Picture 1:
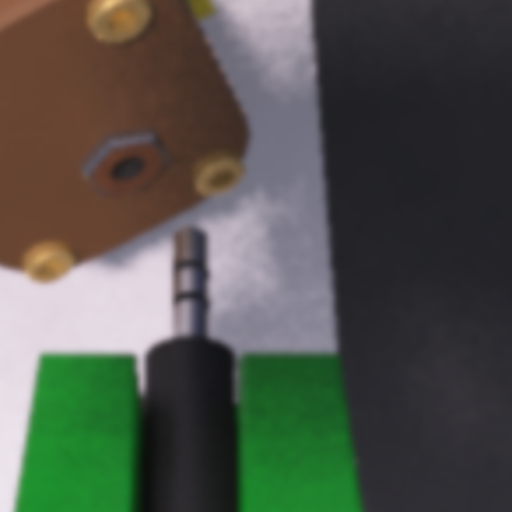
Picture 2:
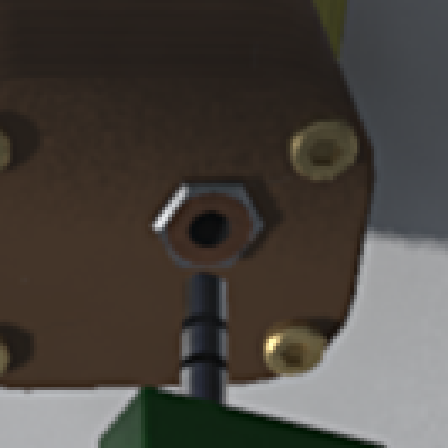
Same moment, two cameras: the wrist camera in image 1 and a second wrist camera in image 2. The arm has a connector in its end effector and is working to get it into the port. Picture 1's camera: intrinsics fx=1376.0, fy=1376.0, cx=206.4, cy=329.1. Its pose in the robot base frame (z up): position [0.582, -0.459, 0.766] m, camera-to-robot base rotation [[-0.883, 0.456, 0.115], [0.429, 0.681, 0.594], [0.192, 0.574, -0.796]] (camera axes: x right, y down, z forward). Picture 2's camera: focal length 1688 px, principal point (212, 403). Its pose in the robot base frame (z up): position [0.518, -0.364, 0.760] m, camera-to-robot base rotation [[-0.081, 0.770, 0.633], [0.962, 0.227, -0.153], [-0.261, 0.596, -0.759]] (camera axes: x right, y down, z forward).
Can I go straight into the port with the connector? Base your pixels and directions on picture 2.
No. Swing the connector's tail end 11° right and 17° closer to the camera, pivoting on its tip. Move the connector 1.4 mm right and 4.0 mm farther from the camera. Then push it straight in.
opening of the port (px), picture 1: (127, 168)
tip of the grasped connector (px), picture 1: (191, 233)
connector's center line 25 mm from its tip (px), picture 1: (189, 468)
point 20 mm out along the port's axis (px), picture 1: (194, 323)
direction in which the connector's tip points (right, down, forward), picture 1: [0.00, -0.85, 0.52]
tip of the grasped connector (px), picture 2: (204, 281)
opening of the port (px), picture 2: (209, 229)
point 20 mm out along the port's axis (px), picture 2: (246, 376)
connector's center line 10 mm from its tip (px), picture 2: (203, 390)
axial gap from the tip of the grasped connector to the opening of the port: 12.4 mm
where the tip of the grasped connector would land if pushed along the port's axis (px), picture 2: (183, 194)
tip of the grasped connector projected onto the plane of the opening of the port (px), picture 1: (149, 140)
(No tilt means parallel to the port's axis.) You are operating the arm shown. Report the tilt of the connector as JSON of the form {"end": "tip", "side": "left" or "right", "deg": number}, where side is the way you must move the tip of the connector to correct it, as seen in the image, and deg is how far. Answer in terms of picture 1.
{"end": "tip", "side": "left", "deg": 20}
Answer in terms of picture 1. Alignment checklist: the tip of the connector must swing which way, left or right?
left
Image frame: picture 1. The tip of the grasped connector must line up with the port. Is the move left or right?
left
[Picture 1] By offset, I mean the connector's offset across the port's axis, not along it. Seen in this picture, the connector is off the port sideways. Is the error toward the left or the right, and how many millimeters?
Toward the right, 3.2 mm
